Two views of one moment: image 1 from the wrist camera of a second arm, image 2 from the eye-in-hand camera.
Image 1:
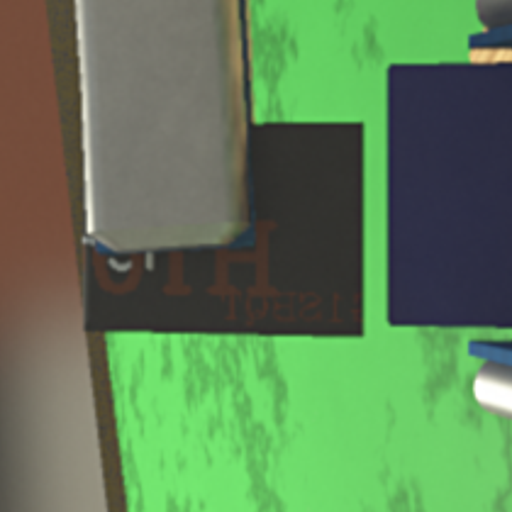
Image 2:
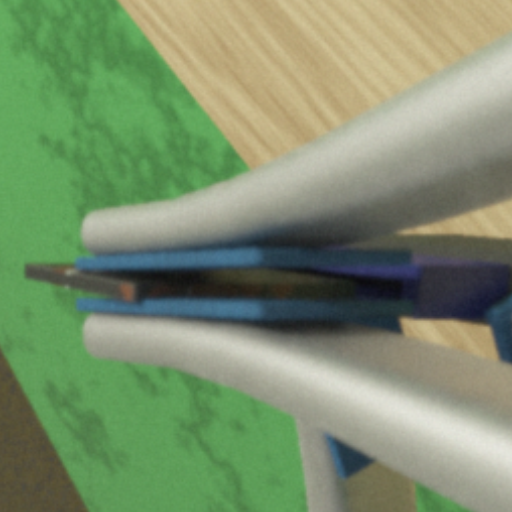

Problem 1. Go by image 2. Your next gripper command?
Move the held part 4 mm nearer to the camera. Then slide it straight in.
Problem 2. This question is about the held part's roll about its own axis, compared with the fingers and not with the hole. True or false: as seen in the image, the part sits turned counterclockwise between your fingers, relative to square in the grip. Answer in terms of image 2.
False
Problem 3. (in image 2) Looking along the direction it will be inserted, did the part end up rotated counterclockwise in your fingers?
No
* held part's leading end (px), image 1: (364, 229)
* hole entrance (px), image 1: (386, 195)
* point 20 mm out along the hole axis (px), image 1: (207, 195)
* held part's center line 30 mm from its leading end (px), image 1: (100, 228)
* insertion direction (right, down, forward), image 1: [0.98, 0.00, -0.21]
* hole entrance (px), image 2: (320, 279)
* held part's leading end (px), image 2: (283, 279)
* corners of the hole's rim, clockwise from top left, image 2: (252, 259), (403, 279), (401, 301), (251, 278)
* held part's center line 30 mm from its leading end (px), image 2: (87, 281)
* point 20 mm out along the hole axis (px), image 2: (191, 280)
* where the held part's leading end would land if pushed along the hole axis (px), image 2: (297, 279)
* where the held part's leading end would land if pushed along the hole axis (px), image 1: (386, 229)
